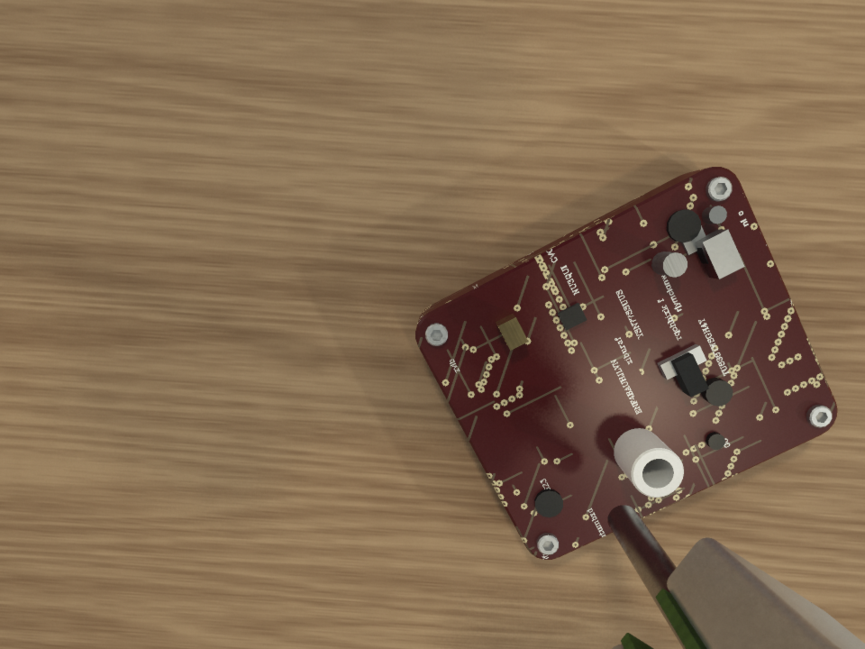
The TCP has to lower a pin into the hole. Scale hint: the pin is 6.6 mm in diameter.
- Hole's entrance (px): (658, 473)
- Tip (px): (622, 519)
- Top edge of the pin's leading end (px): (623, 505)
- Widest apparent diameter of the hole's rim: 32 px
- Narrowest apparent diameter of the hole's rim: 29 px
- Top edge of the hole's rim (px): (659, 458)
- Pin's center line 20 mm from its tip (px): (657, 571)
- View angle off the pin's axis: 31°
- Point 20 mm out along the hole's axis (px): (695, 515)
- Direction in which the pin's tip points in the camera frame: [0.01, -0.16, 0.99]
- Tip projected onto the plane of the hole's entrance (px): (614, 505)
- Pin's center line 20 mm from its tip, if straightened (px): (655, 571)
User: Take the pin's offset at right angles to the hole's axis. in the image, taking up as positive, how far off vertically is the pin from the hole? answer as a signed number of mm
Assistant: -8 mm
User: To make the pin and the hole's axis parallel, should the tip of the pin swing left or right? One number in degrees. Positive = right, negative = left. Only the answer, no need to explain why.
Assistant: 1
